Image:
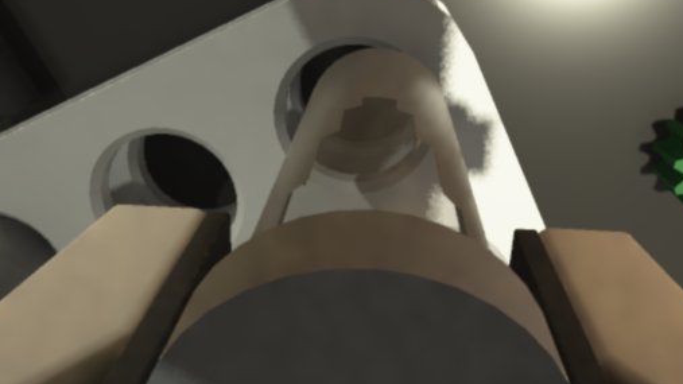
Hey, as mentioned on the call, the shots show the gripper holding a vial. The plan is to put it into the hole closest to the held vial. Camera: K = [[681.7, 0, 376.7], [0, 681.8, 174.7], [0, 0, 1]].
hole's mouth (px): (355, 118)
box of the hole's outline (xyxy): [283, 45, 427, 185]
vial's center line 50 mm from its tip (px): (370, 258)
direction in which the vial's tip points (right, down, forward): [0.02, -0.36, 0.93]
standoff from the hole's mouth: 1 mm
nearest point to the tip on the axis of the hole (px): (354, 120)
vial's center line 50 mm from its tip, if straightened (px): (370, 258)
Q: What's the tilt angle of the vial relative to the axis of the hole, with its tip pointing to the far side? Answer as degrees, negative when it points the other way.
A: 0
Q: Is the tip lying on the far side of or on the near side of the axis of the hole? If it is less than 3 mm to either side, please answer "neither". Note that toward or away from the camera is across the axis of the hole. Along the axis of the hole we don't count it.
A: neither
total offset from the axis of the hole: 4 mm
